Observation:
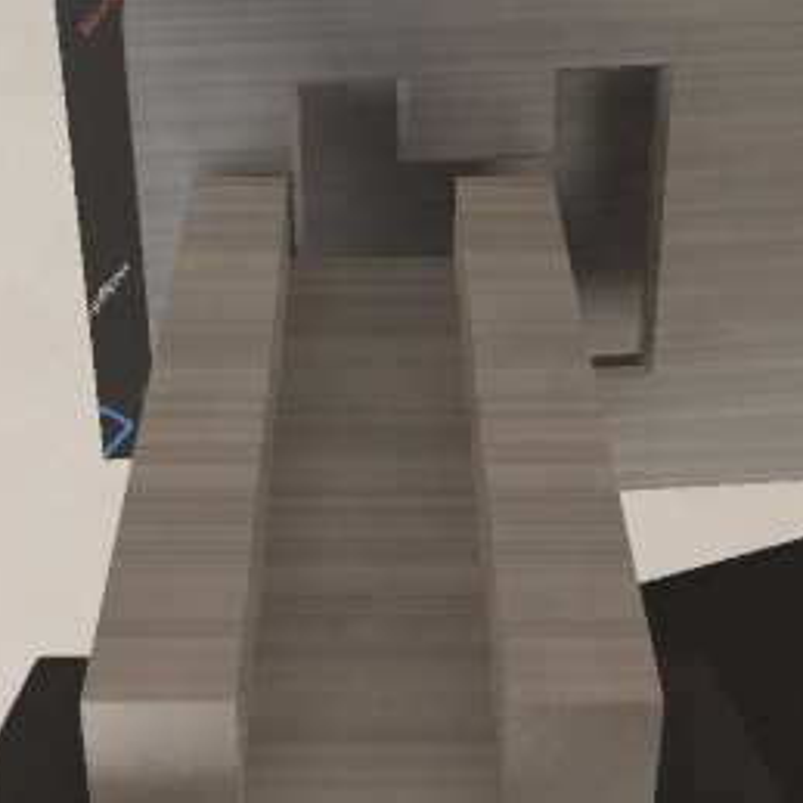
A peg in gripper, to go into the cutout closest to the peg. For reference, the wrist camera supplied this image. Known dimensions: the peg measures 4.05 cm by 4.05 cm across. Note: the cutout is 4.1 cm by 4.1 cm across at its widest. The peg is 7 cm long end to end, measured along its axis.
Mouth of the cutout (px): x=479, y=236
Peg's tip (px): x=372, y=325
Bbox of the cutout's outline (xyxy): [299, 74, 663, 385]
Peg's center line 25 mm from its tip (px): x=372, y=474
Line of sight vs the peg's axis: 36 degrees
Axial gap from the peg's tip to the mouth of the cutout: 1.4 mm
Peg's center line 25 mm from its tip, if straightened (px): x=387, y=473
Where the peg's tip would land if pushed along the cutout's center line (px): x=371, y=318
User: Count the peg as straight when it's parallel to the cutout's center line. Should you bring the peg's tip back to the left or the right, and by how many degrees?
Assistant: The left, 4°
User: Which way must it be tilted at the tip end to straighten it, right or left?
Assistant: left
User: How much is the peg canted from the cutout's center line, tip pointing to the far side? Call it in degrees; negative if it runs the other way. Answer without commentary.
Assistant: 1
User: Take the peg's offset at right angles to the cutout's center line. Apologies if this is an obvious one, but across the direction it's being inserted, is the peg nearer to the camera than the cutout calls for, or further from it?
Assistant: further
